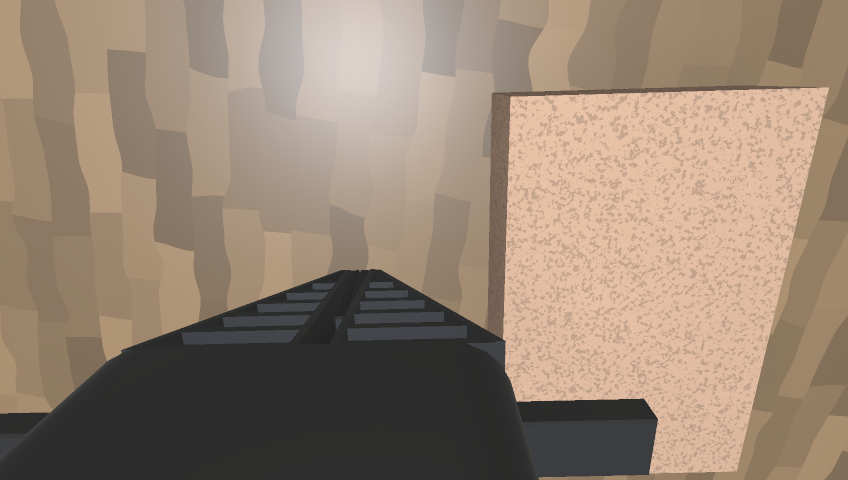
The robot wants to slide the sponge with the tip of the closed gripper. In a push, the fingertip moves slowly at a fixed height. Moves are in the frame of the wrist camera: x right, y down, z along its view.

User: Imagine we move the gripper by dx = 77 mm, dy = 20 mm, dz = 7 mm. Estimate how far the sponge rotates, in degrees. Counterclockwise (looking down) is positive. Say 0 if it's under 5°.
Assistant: 29

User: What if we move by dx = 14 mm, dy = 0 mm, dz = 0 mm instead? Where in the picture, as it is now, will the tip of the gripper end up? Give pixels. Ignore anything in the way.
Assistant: [412, 293]
